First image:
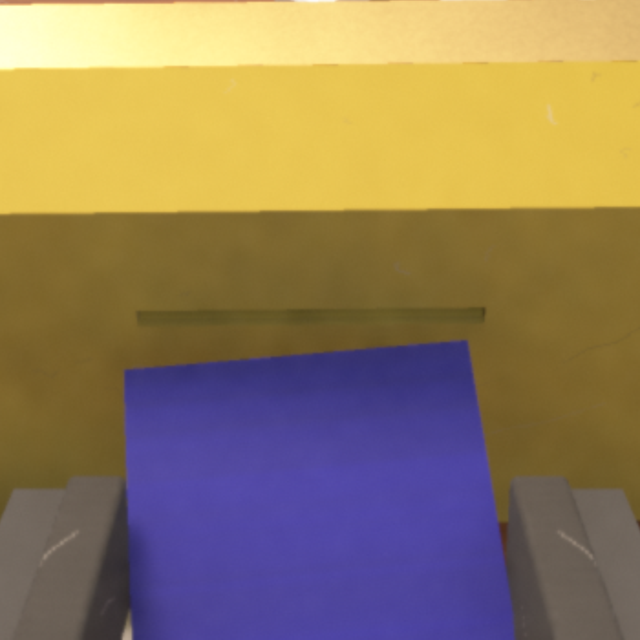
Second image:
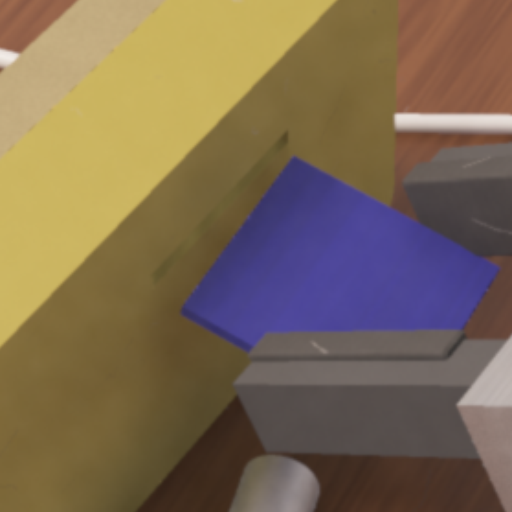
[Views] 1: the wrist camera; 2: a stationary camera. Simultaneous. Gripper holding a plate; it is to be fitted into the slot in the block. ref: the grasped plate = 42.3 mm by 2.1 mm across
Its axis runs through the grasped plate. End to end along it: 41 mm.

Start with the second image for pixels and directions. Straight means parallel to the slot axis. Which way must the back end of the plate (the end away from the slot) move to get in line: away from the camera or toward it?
Toward it
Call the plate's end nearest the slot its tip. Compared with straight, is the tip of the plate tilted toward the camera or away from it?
The tip is tilted 15.6° toward the camera.
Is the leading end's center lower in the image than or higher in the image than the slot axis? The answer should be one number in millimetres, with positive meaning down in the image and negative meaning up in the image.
3.0
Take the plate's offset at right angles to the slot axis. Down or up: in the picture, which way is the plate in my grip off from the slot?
down
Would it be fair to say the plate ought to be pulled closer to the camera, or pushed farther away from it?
pulled
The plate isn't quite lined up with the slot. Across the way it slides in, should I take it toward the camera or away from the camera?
toward
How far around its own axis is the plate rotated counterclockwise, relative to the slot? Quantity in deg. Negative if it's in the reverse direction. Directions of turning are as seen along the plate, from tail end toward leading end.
-0.9
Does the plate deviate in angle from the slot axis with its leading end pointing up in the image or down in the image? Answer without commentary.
up
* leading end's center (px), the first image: (297, 357)
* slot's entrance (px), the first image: (310, 317)
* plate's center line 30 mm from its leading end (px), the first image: (321, 606)
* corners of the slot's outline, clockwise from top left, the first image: (135, 311), (485, 307), (483, 323), (138, 326)
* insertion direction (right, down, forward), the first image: [0.00, -0.71, 0.70]
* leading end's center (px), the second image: (238, 232)
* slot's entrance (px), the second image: (221, 206)
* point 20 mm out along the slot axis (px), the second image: (322, 247)
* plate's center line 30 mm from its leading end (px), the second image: (392, 317)
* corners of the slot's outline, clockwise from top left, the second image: (287, 129), (287, 142), (152, 288), (151, 274)
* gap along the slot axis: 4.3 mm
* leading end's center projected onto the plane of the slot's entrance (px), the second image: (216, 223)
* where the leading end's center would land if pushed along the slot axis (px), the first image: (297, 330)
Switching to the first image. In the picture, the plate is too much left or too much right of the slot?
Too much left
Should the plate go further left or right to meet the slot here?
right
